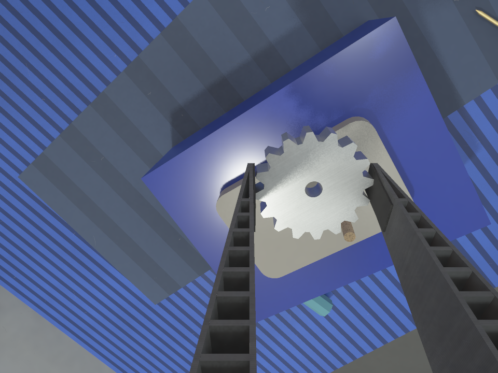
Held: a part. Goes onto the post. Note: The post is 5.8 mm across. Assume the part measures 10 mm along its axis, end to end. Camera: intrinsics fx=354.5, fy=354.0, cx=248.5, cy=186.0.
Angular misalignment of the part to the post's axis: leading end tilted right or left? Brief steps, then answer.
Leading end at [310, 180]
10 mm back along its center line: [313, 189]
If it were straight, that would be at [311, 188]
The difference has a component of 2.2 px right
At about 2.3 px/mm, that's 2.2 / 2.3 = 1.0 mm
Its tail end leans asin(1.0 / 10) = 6° that way, so its leading end points left
Answer: left
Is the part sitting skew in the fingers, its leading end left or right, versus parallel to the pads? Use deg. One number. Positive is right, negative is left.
0
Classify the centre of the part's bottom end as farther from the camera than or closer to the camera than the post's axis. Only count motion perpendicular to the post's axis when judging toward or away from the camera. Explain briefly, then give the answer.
Leading end at [310, 180], post at [349, 237]
Gap along the axis ≈ 4.7 mm
Pushed straight on, it lands at [309, 176]
Its miss has a component of 67.6 px closer to the camera
Scale that way ≈ 1.8 px/mm
Offset = 67.6 / 1.8 = 37.6 mm
Answer: closer
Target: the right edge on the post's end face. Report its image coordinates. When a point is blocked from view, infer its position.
[355, 236]
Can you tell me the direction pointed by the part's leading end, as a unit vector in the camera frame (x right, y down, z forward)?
[0.00, -0.41, 0.91]
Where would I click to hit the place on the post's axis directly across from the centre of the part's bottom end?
[351, 242]
